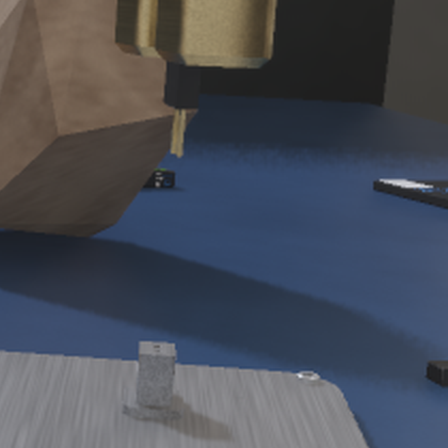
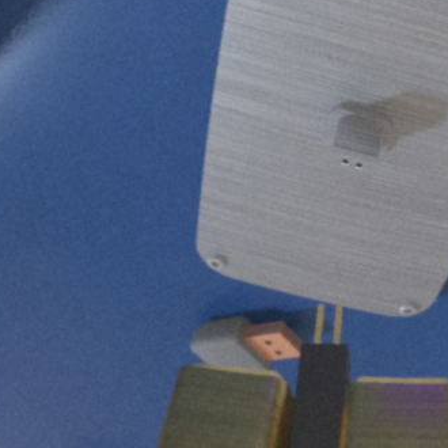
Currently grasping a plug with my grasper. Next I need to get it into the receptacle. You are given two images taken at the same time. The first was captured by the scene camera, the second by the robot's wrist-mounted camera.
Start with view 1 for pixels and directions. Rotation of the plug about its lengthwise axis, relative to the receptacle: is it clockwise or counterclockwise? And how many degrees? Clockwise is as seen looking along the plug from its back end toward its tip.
counterclockwise, 18°
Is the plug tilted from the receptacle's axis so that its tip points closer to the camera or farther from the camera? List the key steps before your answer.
If it were straight, the plug would be seen about 84° from end-on
It's seen about 81° from end-on
Its back end leans 84 - 81 = 3° closer to the camera, so its tip points farther from the camera
Answer: farther
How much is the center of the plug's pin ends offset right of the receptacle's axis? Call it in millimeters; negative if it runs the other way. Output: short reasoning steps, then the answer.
Tip at (175, 154), receptacle at (157, 348)
Gap along the axis ≈ 31.4 mm
Pushed straight in, it lands at (160, 348)
Its miss has a component of 3.3 px right
Scale that way ≈ 6.22 px/mm
Offset = 3.3 / 6.22 = 0.5 mm
Answer: 0.5
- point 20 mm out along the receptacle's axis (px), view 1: (166, 226)
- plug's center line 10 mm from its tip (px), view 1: (181, 90)
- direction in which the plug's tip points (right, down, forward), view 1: [-0.07, 0.96, 0.26]
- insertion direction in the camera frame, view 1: [-0.06, 0.97, 0.22]
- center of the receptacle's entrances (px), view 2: (352, 164)
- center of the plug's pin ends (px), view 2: (330, 305)
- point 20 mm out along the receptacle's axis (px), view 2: (338, 248)
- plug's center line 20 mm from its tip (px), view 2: (319, 434)
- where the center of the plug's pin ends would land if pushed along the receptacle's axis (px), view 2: (353, 161)
